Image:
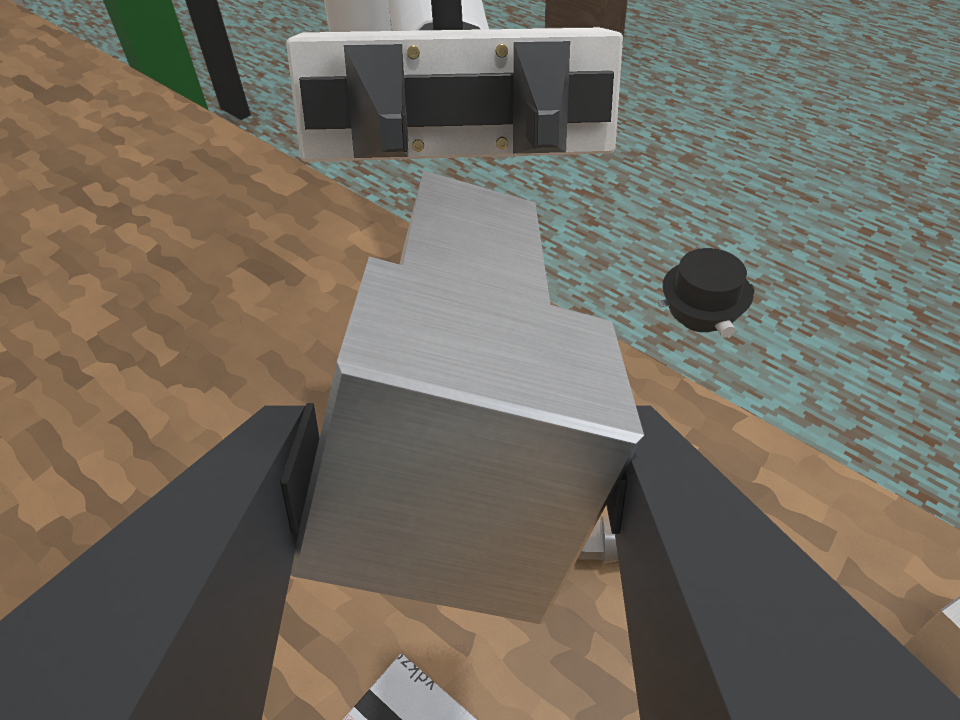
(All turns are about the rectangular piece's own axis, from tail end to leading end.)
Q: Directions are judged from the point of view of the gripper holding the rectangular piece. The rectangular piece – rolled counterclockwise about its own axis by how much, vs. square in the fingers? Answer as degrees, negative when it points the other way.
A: -16.7
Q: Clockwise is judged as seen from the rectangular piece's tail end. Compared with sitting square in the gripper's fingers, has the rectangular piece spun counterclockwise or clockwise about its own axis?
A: clockwise
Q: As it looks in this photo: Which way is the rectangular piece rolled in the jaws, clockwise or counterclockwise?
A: clockwise
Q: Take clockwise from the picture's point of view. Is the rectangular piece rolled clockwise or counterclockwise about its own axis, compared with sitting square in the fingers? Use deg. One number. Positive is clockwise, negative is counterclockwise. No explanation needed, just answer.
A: 16.7
